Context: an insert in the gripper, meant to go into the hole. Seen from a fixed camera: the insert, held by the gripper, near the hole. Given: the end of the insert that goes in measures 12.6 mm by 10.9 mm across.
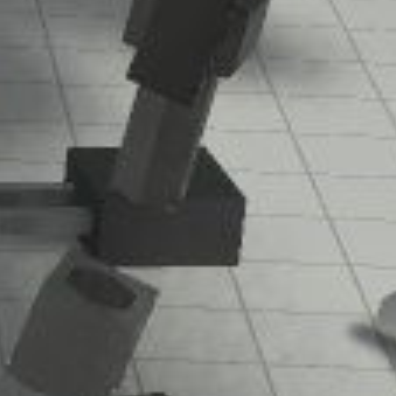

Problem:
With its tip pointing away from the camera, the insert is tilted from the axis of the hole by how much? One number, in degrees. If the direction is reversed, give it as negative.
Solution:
-4
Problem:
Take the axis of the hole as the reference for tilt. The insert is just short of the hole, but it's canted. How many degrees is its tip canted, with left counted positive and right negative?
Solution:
-7°
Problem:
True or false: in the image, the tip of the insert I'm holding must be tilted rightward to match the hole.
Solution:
False
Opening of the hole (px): (101, 288)
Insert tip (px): (146, 192)
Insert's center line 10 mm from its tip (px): (163, 134)
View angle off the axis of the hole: 64°
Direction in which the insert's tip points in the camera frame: [-0.22, 0.89, 0.40]
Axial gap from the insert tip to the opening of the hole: 19.4 mm
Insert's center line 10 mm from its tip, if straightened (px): (170, 138)
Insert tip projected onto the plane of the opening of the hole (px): (102, 295)
